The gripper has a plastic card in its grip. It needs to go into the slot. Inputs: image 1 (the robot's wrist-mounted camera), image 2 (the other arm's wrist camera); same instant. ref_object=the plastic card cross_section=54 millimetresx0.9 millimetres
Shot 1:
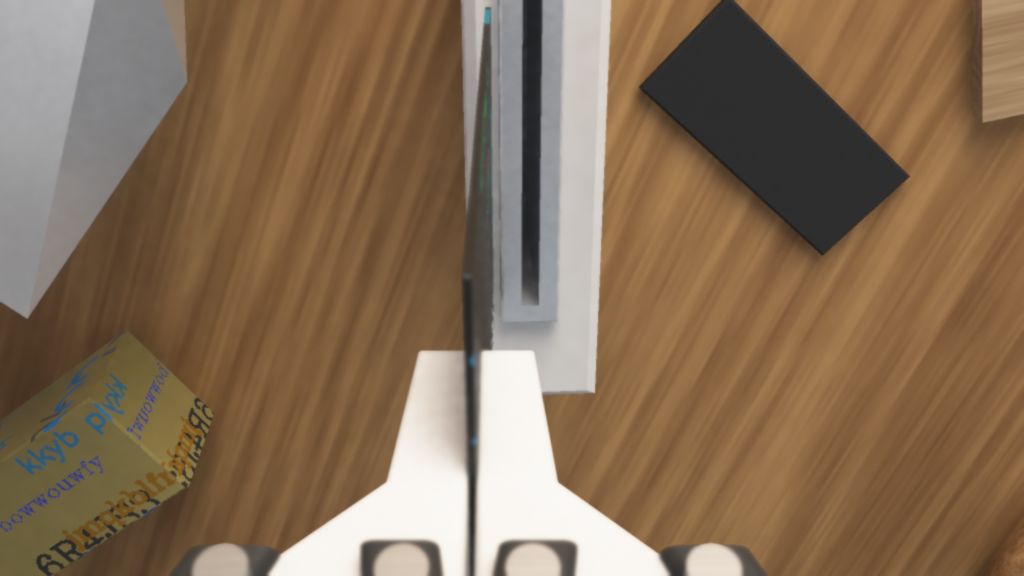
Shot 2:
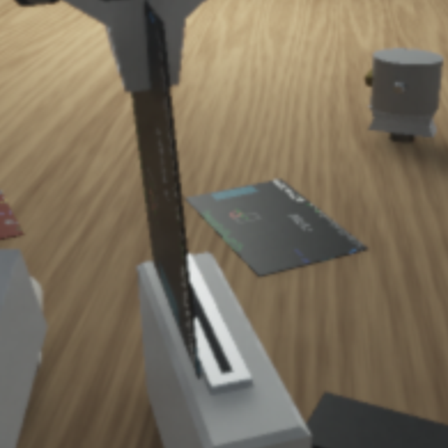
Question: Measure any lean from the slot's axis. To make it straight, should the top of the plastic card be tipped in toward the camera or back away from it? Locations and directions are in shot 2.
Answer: It should be tipped 2.9 degrees back away from the camera.
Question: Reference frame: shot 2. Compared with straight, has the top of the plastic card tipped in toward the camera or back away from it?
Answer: It has tipped 2.9 degrees in toward the camera.
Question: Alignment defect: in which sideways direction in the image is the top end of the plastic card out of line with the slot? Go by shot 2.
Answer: Left
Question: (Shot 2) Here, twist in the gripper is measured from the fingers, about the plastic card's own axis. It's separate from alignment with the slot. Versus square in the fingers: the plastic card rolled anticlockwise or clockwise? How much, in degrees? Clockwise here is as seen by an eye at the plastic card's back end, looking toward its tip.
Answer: 0.0°
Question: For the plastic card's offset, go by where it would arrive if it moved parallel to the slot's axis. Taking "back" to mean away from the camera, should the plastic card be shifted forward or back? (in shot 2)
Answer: back
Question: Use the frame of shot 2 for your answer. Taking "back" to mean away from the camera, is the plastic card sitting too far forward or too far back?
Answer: too far forward
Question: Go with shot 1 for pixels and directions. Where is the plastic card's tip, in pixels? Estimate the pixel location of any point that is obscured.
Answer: (489, 169)
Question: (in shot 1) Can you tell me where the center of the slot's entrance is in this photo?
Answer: (531, 157)
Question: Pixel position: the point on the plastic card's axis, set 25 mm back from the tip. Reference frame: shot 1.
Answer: (486, 236)
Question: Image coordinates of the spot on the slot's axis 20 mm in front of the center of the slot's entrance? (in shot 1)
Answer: (541, 203)
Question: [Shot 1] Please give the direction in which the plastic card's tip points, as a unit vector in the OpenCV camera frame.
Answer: [0.00, -0.49, 0.87]
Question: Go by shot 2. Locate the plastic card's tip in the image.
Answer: (174, 315)
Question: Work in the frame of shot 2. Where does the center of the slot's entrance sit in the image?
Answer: (199, 311)
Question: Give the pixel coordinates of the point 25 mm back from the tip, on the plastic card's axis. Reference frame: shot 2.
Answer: (165, 234)
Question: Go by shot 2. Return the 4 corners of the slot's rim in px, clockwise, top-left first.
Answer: (171, 263), (182, 261), (234, 372), (221, 374)
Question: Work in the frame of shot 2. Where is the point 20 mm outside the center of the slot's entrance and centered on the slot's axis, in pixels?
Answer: (196, 246)
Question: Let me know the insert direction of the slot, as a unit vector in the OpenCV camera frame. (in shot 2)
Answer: [-0.01, 0.90, 0.43]
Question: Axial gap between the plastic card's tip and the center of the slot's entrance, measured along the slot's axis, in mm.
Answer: 1.2 mm
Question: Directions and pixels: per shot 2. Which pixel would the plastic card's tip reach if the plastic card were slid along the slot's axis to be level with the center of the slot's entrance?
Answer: (174, 319)
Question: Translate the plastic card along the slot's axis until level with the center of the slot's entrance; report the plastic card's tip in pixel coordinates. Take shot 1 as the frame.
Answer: (489, 166)
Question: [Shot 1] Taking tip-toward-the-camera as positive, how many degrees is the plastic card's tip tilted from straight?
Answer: 1.8 degrees
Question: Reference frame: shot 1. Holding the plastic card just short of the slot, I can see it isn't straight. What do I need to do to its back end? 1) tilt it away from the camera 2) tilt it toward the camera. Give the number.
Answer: 2
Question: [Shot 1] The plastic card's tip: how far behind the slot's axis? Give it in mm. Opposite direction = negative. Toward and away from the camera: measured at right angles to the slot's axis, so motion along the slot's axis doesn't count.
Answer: 0.4
